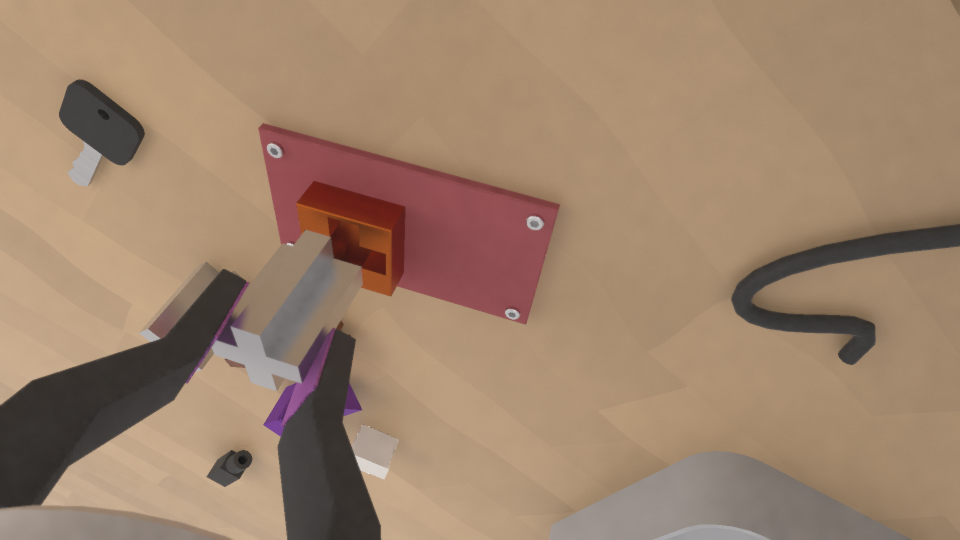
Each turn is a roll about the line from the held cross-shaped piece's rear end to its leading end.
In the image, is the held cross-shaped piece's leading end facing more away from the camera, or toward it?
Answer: Away
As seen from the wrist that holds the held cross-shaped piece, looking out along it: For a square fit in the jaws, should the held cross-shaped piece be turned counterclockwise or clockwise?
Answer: Clockwise
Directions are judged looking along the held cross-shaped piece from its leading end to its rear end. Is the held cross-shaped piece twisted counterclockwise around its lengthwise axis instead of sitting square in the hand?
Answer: No
